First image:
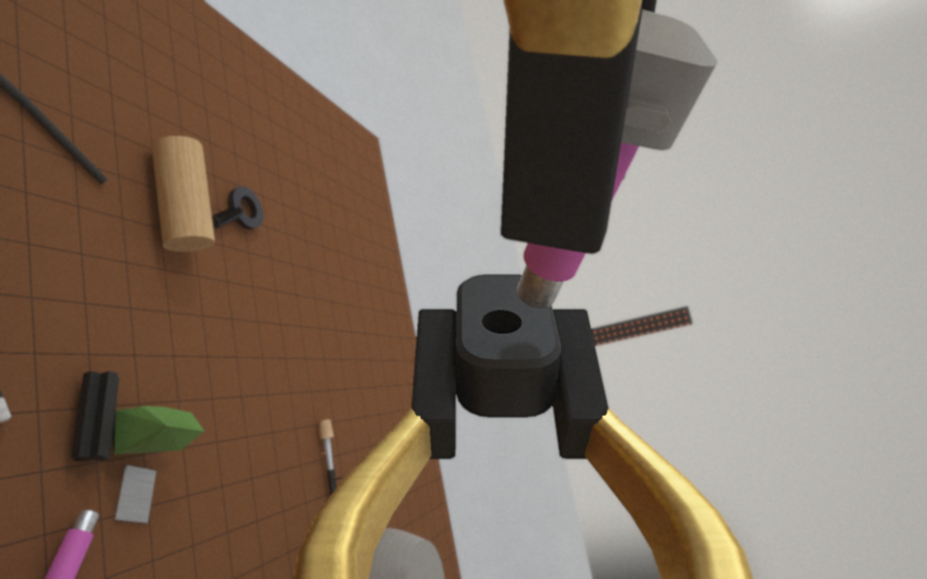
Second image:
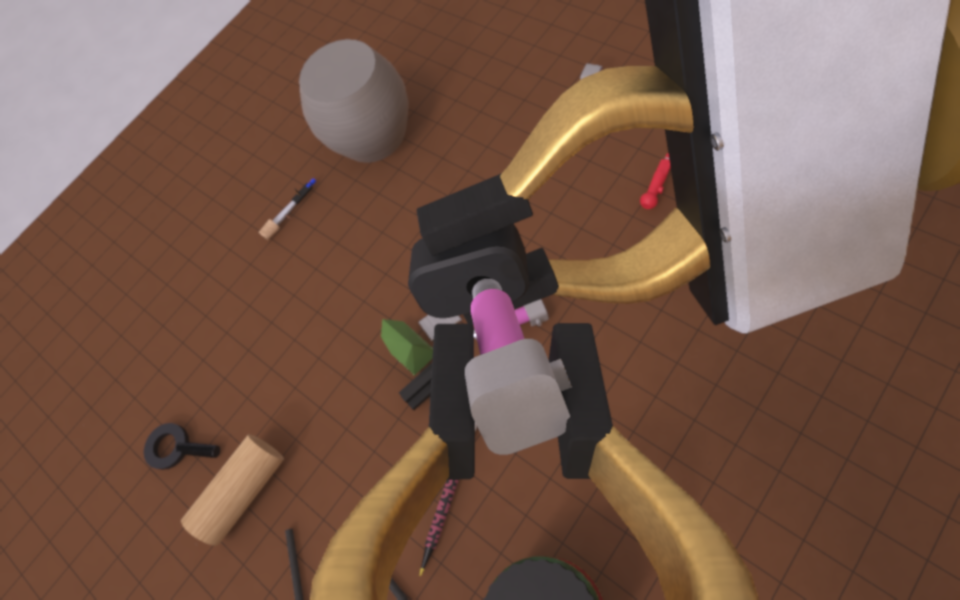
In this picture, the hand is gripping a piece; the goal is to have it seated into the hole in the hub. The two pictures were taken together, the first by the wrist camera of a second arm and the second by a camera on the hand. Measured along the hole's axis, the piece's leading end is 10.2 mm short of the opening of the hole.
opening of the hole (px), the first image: [501, 321]
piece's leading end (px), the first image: [535, 294]
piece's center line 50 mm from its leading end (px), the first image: [635, 71]
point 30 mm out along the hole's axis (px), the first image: [507, 201]
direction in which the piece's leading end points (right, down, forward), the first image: [-0.22, 0.69, 0.69]
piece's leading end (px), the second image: [487, 291]
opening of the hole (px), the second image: [481, 287]
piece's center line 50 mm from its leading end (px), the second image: [516, 397]
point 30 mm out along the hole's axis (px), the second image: [482, 361]
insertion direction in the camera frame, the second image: [-0.01, -0.69, 0.73]
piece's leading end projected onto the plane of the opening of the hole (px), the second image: [486, 268]
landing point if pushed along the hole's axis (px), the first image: [532, 332]
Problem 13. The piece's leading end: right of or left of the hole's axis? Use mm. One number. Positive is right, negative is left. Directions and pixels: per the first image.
6.9
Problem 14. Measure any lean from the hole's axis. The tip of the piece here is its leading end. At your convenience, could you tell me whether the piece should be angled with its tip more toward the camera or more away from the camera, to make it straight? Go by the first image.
Toward
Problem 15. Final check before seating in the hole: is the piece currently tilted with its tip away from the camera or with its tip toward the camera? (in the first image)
It is tilted with its tip 9° away from the camera.
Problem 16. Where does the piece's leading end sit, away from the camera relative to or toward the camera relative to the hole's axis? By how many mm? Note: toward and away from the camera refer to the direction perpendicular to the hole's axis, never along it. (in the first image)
toward, 3.1 mm
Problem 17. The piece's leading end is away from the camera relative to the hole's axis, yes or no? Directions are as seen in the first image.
no
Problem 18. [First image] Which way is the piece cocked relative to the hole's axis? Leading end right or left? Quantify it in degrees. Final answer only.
left, 14°
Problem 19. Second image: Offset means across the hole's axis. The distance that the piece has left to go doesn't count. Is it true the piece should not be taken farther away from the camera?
No
